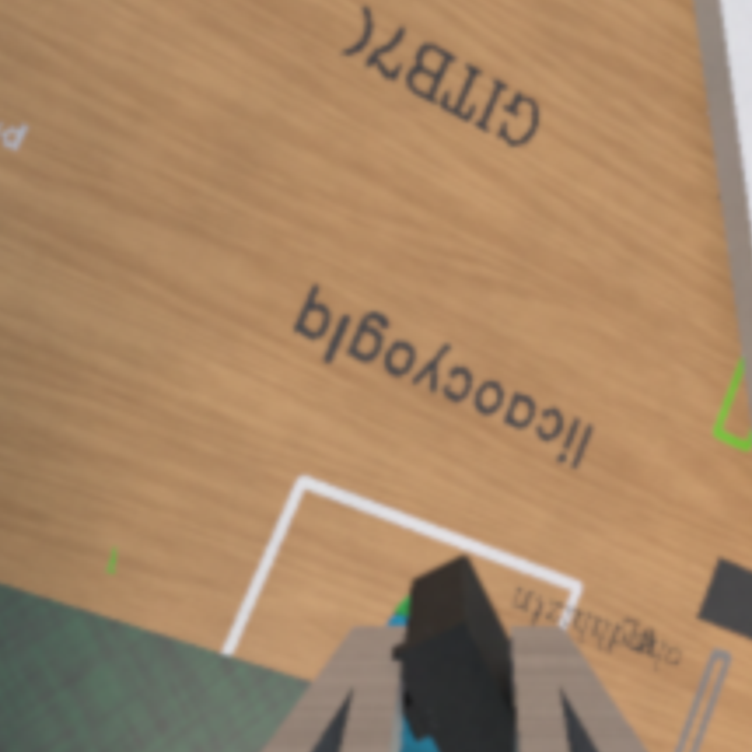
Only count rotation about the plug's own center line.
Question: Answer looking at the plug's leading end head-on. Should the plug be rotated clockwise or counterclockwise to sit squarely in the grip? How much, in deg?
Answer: Counterclockwise, 26°

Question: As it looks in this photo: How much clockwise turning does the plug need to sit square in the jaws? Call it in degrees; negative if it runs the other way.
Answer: 26
